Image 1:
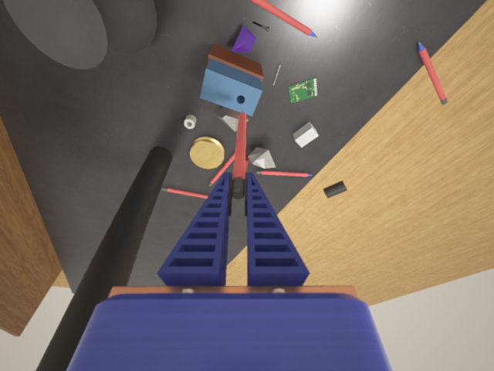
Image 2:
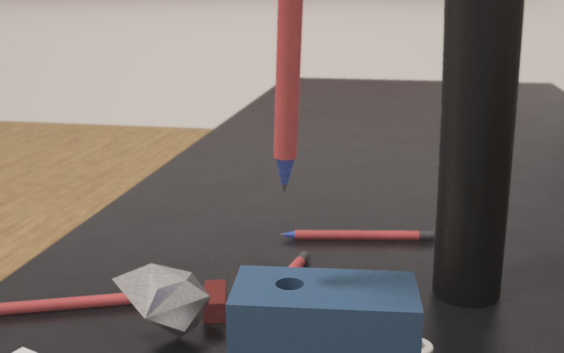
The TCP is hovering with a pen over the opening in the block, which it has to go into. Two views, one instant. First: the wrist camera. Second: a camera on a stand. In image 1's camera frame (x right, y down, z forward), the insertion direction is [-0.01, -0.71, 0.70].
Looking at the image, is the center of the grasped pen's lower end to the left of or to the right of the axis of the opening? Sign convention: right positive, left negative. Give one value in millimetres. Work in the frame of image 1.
+2.8
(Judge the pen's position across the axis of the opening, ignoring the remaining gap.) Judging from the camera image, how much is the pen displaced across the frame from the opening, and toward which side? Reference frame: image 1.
2.8 mm toward the right
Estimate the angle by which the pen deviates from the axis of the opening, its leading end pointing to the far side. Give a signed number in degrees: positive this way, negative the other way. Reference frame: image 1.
+5
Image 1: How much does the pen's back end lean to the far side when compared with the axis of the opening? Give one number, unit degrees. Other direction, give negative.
-5
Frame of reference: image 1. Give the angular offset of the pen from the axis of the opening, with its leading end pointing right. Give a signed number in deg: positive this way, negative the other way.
+1
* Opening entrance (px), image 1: (240, 99)
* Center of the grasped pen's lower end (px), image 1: (242, 111)
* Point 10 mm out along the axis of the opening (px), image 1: (240, 102)
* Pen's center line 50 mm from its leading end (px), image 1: (241, 130)
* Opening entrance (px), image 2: (289, 283)
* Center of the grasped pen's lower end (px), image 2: (283, 191)
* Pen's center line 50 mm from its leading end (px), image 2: (288, 60)
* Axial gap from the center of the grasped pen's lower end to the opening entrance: 39.7 mm
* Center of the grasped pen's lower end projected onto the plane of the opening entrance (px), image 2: (284, 287)
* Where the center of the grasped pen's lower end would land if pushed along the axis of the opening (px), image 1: (242, 97)
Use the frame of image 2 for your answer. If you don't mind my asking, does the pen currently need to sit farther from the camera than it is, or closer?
farther
